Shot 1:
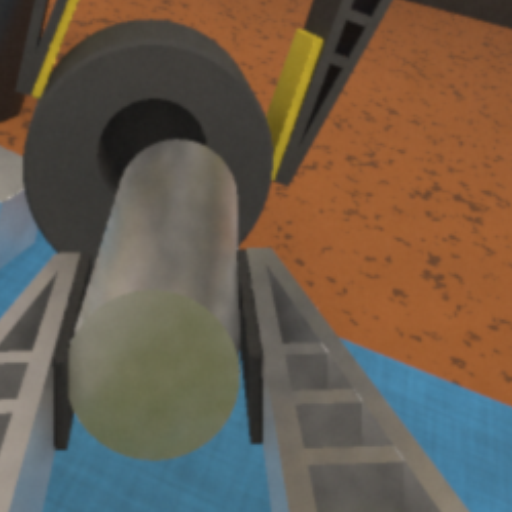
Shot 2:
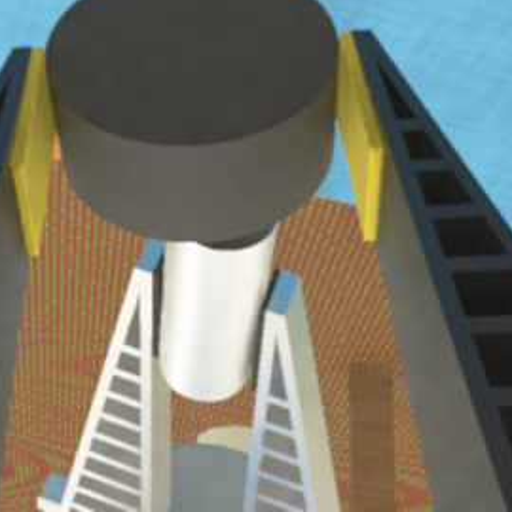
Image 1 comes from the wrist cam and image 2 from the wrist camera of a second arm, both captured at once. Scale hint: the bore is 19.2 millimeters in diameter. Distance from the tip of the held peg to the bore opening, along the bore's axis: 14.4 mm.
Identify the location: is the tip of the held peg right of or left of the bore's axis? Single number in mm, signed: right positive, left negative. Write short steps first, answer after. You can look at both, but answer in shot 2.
Tip at (224, 205), bore at (195, 150)
Gap along the axis ≈ 14.4 mm
Pushed straight in, it lands at (221, 144)
Its miss has a component of 25.9 px right
Scale that way ≈ 6.25 px/mm
Offset = 25.9 / 6.25 = 4.1 mm
Answer: 4.1

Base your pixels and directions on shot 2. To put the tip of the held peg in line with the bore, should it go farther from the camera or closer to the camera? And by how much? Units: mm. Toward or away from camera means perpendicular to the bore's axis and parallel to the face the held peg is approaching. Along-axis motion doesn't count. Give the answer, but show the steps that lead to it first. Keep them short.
Shot 2: tip at (224, 205), bore at (195, 150)
Shot 1: tip at (177, 198), bore at (152, 153)
Let g be the gap along the axis, d the offset away from shot 2's camera, and s the offset to the right in shot 2
s ≈ 4.1 mm
In shot 2 it looks 9.5 mm out along the axis: 0.71 g - 0.7 d + 0.01 s = 9.5
In shot 1 it looks 7.3 mm out along the axis: 0.31 g + 0.84 d + 0.44 s = 7.3
Solving: g = 14.5 mm, d = 1.2 mm
Answer: closer, 1.2 mm

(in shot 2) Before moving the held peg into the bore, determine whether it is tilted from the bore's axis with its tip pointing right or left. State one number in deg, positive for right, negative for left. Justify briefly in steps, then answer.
Tip at (224, 205)
30 mm back along its center line: (212, 306)
If it were straight, that would be at (228, 315)
The difference has a component of 16.3 px left
At about 5.33 px/mm, that's 16.3 / 5.33 = 3.1 mm
Its back end leans asin(3.1 / 30) = 6° that way, so its tip points right
Answer: 6

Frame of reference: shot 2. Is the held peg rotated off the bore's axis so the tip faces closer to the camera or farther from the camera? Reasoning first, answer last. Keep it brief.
Tip at (224, 205)
30 mm back along its center line: (212, 306)
If it were straight, that would be at (228, 315)
The difference has a component of 8.9 px farther from the camera
At about 4.42 px/mm, that's 8.9 / 4.42 = 2.0 mm
Its back end leans asin(2.0 / 30) = 4° that way, so its tip points closer to the camera
Answer: closer

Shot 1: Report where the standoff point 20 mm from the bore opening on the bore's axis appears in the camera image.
(157, 195)

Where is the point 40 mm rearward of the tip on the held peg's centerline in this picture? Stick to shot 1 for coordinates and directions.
(158, 335)

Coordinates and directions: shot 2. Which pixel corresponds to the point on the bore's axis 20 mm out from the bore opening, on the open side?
(201, 234)

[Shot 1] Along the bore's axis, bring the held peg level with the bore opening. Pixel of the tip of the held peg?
(172, 167)

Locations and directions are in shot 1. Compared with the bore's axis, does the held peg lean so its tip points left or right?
right

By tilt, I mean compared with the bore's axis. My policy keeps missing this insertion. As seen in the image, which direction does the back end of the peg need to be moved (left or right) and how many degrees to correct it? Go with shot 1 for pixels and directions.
Right, 7 degrees
